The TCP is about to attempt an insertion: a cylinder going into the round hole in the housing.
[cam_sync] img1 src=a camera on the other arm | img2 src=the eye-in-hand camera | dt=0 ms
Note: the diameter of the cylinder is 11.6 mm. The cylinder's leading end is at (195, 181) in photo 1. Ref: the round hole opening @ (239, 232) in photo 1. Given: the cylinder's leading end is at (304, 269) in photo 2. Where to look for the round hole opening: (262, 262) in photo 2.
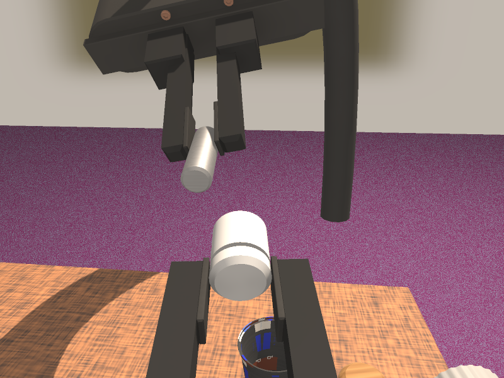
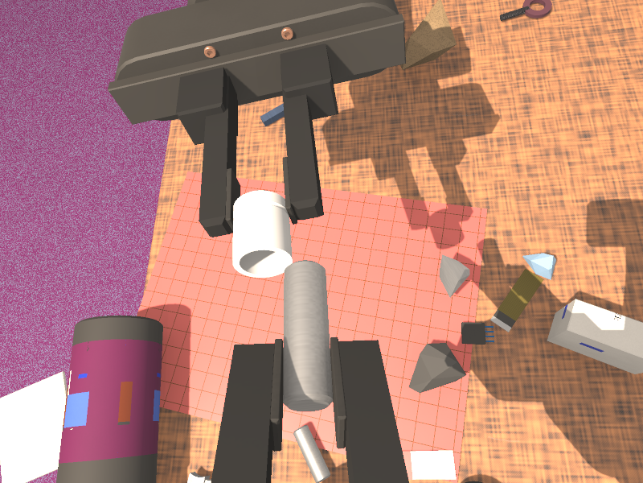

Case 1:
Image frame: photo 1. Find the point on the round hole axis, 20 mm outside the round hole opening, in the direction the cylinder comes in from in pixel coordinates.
(239, 201)

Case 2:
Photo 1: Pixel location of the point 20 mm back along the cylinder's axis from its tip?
(202, 155)

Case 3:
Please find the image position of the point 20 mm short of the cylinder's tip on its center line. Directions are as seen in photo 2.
(306, 337)

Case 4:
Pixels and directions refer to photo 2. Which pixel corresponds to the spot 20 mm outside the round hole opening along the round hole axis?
(264, 320)

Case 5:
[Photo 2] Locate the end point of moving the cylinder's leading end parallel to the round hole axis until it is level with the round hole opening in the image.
(301, 230)

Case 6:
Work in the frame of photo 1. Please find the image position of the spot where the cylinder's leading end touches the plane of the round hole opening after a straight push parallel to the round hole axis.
(192, 201)

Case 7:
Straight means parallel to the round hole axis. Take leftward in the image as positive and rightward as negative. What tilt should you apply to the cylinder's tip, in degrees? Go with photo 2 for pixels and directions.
3°

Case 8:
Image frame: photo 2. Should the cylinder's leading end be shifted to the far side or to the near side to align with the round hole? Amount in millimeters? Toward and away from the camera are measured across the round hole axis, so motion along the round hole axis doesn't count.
16.8 mm to the far side

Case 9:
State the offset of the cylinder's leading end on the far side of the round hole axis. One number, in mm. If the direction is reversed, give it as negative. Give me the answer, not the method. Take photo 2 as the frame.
-16.8

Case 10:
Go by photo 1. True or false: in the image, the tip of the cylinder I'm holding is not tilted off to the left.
False

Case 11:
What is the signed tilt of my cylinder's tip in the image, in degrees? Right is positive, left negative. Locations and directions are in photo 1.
-2°
